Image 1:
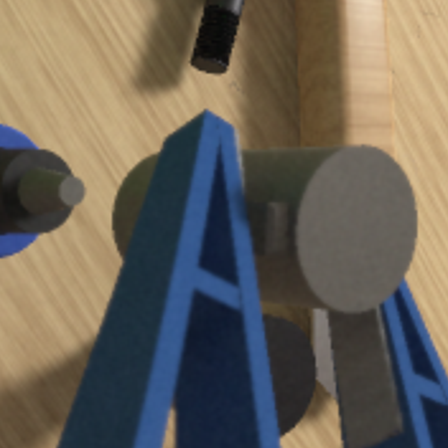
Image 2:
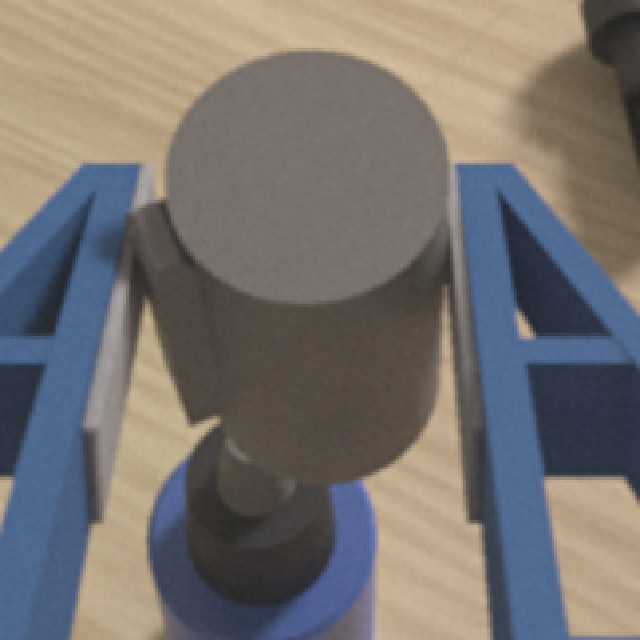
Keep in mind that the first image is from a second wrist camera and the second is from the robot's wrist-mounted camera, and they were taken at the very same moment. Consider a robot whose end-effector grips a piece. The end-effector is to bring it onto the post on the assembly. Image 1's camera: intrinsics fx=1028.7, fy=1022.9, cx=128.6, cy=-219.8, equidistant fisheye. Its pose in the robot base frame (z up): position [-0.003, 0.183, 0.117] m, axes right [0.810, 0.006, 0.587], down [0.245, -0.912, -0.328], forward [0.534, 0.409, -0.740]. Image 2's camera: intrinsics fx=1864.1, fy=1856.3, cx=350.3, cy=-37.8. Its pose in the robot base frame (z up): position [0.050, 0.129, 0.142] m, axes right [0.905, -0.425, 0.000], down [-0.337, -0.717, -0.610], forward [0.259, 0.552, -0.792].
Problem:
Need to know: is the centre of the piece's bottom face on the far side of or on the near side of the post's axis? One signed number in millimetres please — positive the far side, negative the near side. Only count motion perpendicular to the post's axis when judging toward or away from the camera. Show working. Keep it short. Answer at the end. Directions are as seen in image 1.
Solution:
Image 1: leading end at (169, 218), post at (72, 191)
Image 2: leading end at (325, 373), post at (252, 437)
Let g be the gap along the axis, d the offset away from image 1's camera, and s the offset downward in image 1
s ≈ 3.4 mm
In image 1 it looks 11.2 mm out along the axis: 0.54 g + 0.84 d - 0.02 s = 11.2
In image 2 it looks 5.6 mm across the axis (right is positive): 0.95 d + 0.32 s = 5.6
Solving: g = 13.5 mm, d = 4.7 mm
Answer: 4.7
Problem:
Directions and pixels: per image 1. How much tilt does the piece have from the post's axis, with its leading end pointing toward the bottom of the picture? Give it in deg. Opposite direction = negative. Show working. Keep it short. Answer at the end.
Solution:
Leading end at (169, 218)
30 mm back along its center line: (356, 228)
If it were straight, that would be at (366, 213)
The difference has a component of 14.2 px toward the bottom of the picture
At about 10.28 px/mm, that's 14.2 / 10.28 = 1.4 mm
Its tail end leans asin(1.4 / 30) = 3° that way, so its leading end points toward the top of the picture
Answer: -3
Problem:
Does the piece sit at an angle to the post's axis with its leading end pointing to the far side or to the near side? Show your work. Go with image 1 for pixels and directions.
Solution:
Leading end at (169, 218)
30 mm back along its center line: (356, 228)
If it were straight, that would be at (366, 213)
The difference has a component of 9.8 px to the near side
At about 7.04 px/mm, that's 9.8 / 7.04 = 1.4 mm
Its tail end leans asin(1.4 / 30) = 3° that way, so its leading end points to the far side
Answer: far side
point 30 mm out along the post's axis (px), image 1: (234, 186)
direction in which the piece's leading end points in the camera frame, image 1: [-0.55, 0.30, 0.78]
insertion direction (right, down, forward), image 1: [-0.59, 0.33, 0.74]
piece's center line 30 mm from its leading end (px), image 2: (307, 175)
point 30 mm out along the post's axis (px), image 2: (232, 246)
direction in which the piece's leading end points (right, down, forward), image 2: [0.02, 0.56, 0.83]
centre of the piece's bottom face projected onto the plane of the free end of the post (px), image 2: (327, 450)
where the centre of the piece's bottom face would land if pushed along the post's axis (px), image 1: (103, 217)
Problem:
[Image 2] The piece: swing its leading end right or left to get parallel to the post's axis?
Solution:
left
